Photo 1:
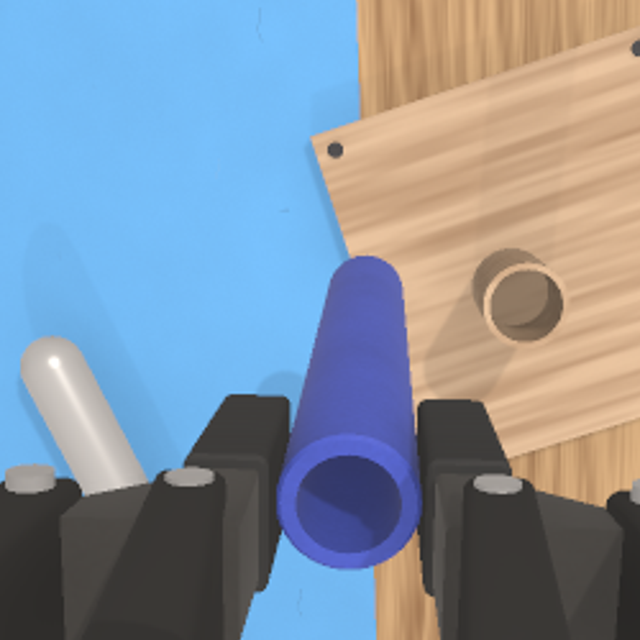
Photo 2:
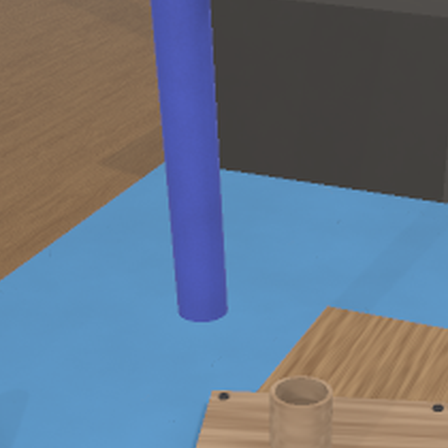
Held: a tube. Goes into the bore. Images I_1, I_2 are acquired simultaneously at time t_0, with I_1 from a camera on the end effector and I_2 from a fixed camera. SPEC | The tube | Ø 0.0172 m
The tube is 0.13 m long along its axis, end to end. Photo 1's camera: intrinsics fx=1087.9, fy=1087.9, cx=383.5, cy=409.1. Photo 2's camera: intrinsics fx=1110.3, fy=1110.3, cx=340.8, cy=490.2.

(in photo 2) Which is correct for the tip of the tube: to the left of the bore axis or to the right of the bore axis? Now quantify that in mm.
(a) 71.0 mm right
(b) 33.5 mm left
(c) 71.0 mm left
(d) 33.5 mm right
b
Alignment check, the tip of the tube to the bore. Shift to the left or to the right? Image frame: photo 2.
Right
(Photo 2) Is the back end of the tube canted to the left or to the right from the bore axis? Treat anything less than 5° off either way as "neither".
neither
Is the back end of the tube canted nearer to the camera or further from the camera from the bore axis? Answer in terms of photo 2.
Nearer
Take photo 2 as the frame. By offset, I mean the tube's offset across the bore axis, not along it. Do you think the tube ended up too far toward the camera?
No
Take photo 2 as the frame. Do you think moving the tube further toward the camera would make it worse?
No
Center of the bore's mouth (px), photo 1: (526, 306)
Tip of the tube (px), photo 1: (365, 292)
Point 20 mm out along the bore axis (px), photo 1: (537, 319)
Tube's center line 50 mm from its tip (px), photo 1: (361, 343)
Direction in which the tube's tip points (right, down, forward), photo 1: [0.00, -0.29, 0.96]
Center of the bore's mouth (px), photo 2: (301, 391)
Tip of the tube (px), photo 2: (203, 309)
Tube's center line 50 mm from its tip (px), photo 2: (192, 171)
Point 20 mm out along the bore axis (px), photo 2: (302, 339)
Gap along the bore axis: 19.7 mm
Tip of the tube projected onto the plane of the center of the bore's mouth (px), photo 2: (205, 359)
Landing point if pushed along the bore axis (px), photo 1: (366, 281)
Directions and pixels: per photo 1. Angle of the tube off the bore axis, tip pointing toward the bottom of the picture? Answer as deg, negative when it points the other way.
-2.8
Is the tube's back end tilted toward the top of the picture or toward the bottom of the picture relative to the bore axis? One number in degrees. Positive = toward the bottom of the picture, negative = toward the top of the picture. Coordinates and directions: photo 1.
2.8
